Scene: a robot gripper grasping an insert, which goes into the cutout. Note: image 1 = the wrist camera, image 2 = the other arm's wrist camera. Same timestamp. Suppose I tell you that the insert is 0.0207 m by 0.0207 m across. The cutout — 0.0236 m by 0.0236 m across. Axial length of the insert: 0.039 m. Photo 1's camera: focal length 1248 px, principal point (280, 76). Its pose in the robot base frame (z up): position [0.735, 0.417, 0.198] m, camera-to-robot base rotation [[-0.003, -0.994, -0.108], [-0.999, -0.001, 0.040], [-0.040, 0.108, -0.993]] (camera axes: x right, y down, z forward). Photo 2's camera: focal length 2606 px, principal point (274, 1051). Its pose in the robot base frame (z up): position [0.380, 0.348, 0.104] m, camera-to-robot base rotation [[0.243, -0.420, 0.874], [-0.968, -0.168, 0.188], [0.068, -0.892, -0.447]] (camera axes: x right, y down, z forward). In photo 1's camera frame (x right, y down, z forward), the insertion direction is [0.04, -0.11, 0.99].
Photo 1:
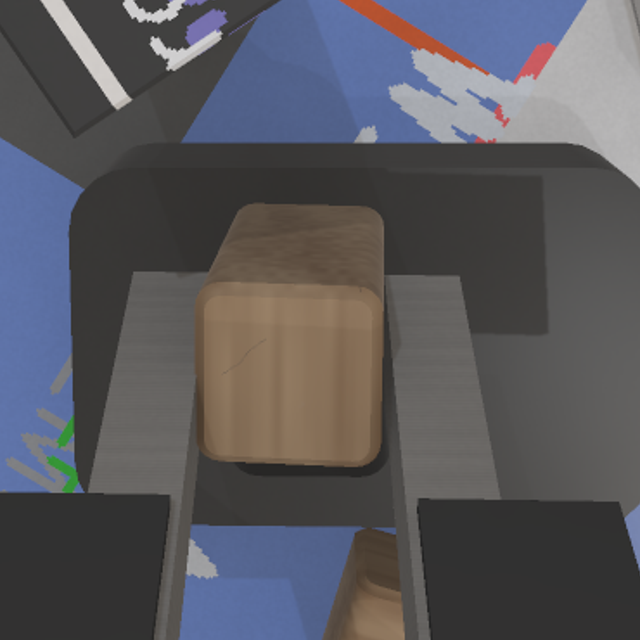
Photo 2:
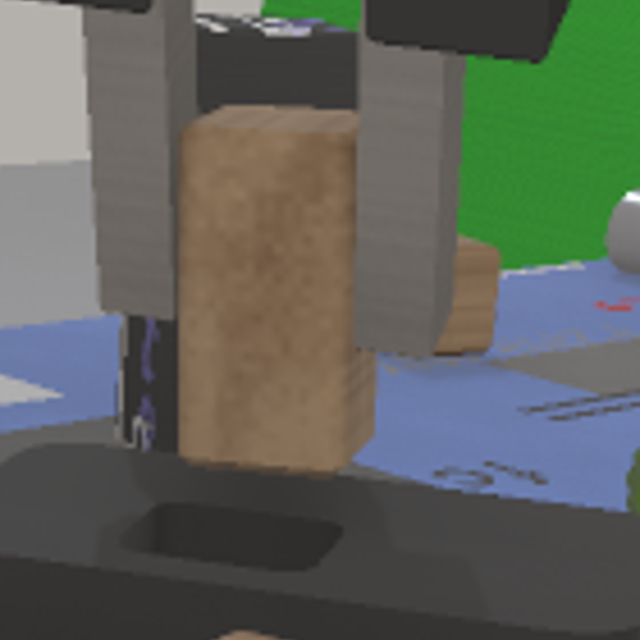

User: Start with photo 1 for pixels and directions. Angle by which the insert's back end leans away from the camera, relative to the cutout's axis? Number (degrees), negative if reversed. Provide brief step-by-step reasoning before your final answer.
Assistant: Tip at (308, 275)
30 mm back along its center line: (292, 350)
If it were straight, that would be at (304, 344)
The difference has a component of 7.3 px away from the camera
At about 8.36 px/mm, that's 7.3 / 8.36 = 0.9 mm
Its back end leans asin(0.9 / 30) = 2° that way, so its tip points toward the camera
Answer: 2
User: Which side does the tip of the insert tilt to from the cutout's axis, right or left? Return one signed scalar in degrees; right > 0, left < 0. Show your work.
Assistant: Tip at (308, 275)
30 mm back along its center line: (292, 350)
If it were straight, that would be at (304, 344)
The difference has a component of 10.8 px left
At about 8.62 px/mm, that's 10.8 / 8.62 = 1.3 mm
Its back end leans asin(1.3 / 30) = 2° that way, so its tip points right
Answer: 2
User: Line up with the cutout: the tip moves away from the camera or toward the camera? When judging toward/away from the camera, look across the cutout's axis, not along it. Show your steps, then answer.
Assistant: Photo 1: tip at (308, 275), cutout at (309, 398)
Photo 2: tip at (277, 453), cutout at (232, 535)
Let g be the gap along the axis, d the offset away from photo 1's camera, and s the offset to the right in photo 1
s ≈ -1.0 mm
In photo 1 it looks -16.7 mm out along the axis: 0.35 g + 0.94 d + 0.01 s = -16.7
In photo 2 it looks 10.2 mm out along the axis: 0.96 g - 0.26 d - 0.08 s = 10.2
Solving: g = 5.2 mm, d = -19.7 mm
Answer: away
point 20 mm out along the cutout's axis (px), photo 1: (306, 455)
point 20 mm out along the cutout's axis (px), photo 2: (243, 361)
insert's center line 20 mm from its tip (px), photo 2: (280, 285)
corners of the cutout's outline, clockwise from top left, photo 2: (105, 548), (162, 499), (353, 524), (308, 575)
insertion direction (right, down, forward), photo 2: [-0.07, 0.89, 0.45]
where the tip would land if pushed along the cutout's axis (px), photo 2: (274, 495)
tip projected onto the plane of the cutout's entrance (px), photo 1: (309, 265)
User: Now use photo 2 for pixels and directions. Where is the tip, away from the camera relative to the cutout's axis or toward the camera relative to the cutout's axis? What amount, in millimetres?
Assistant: 19.4 mm away
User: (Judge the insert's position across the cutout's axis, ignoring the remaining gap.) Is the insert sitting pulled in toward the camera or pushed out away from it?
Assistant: Pushed out away from the camera, 19.4 mm.
